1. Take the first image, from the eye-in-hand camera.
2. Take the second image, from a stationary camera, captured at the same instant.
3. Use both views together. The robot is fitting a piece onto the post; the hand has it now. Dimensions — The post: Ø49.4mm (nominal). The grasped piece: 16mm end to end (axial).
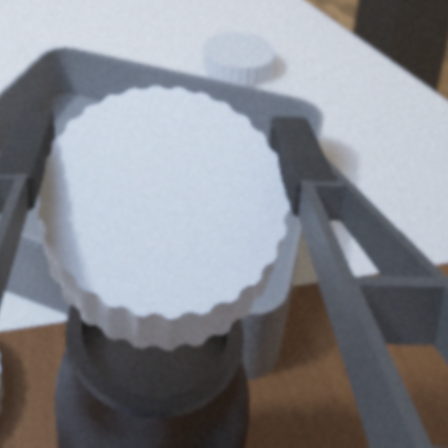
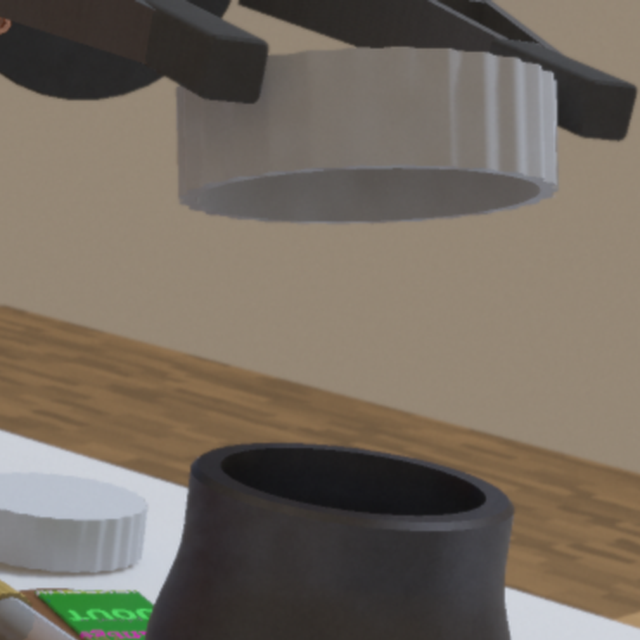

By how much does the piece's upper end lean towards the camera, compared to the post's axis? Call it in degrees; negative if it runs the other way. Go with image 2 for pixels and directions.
-14.0

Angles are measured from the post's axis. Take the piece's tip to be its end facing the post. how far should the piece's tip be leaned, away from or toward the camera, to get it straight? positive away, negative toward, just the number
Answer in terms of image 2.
+14.0°

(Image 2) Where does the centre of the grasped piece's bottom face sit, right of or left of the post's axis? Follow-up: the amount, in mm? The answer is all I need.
Left, 3.4 mm

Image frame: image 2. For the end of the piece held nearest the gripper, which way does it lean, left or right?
left

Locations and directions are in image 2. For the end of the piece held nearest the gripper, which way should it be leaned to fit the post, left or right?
right

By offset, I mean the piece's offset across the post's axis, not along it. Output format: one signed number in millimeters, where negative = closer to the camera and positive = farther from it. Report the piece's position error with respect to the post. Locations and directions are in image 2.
4.2
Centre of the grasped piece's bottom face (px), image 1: [160, 220]
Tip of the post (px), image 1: [154, 321]
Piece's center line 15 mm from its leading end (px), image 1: [162, 186]
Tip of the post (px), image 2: [353, 480]
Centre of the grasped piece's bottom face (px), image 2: [368, 197]
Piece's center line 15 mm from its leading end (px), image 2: [365, 96]
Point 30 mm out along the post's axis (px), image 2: [379, 283]
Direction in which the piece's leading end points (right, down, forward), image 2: [0.03, 1.00, -0.01]
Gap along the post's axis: 42.0 mm
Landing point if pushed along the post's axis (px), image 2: [332, 471]
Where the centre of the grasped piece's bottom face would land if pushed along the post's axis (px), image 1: [156, 340]
